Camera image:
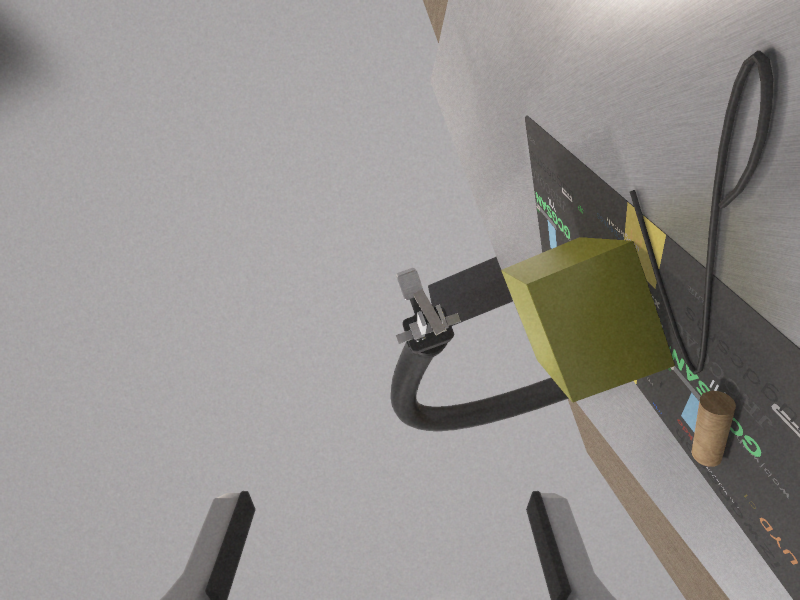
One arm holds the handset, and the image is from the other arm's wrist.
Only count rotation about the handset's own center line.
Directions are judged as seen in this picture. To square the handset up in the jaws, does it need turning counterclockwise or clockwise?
Clockwise
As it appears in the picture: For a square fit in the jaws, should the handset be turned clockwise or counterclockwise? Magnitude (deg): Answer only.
10° clockwise
